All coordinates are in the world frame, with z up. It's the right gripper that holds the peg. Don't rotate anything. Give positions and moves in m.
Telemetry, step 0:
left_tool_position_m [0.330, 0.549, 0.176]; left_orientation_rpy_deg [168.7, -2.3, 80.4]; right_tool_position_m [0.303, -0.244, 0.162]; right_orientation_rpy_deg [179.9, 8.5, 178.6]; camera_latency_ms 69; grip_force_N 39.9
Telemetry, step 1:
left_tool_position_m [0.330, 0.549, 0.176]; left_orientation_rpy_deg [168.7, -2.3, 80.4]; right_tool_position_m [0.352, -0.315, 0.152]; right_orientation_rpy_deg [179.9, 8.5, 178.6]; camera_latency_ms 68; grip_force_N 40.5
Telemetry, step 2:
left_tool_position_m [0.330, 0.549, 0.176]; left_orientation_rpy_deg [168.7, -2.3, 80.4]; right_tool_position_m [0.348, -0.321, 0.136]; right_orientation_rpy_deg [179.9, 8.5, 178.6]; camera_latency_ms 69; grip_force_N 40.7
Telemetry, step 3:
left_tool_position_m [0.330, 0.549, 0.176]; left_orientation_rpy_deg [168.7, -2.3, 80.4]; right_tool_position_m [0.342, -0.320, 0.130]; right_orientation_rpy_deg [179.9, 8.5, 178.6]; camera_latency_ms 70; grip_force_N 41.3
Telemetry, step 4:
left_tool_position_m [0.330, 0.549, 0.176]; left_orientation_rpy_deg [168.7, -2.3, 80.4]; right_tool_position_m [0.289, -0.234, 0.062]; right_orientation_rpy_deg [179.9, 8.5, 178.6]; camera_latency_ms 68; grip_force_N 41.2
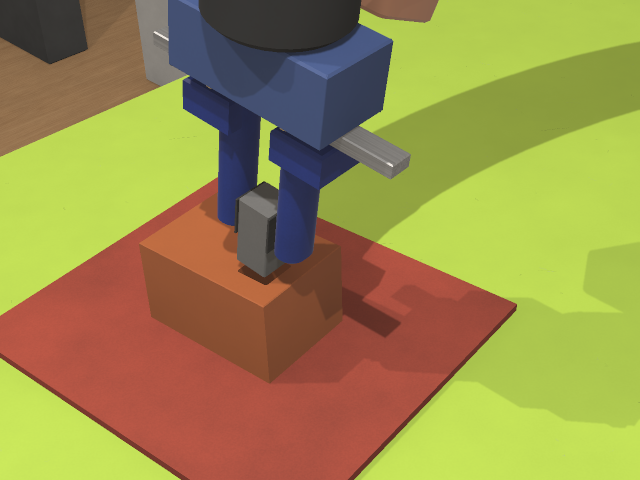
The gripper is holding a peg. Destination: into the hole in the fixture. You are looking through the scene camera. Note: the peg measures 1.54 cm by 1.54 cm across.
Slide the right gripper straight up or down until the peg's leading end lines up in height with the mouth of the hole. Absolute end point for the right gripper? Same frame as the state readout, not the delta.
[0.289, -0.234, 0.058]

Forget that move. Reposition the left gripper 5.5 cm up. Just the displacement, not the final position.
[0.000, 0.000, 0.055]
